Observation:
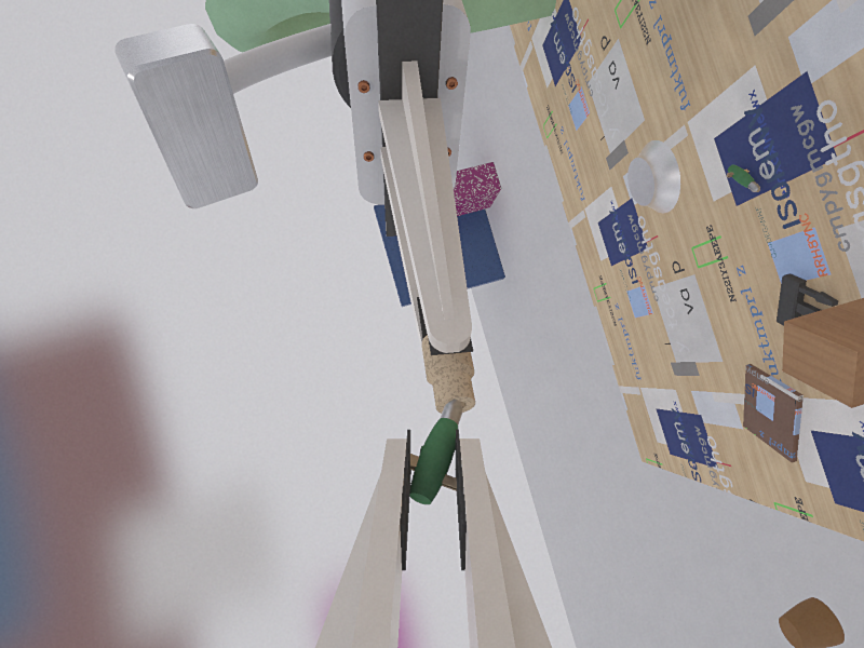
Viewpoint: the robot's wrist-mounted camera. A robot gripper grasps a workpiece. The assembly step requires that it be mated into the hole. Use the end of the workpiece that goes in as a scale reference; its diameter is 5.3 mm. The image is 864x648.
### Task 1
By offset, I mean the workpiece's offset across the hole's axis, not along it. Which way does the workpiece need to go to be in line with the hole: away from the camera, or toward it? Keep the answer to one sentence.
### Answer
It needs to go away from the camera.
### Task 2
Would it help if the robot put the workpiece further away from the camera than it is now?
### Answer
Yes
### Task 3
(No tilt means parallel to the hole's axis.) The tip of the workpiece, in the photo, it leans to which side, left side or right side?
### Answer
right
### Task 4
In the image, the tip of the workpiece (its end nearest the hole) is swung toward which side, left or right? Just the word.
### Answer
right
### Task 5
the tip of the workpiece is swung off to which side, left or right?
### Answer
right
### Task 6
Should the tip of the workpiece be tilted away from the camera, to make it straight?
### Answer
No
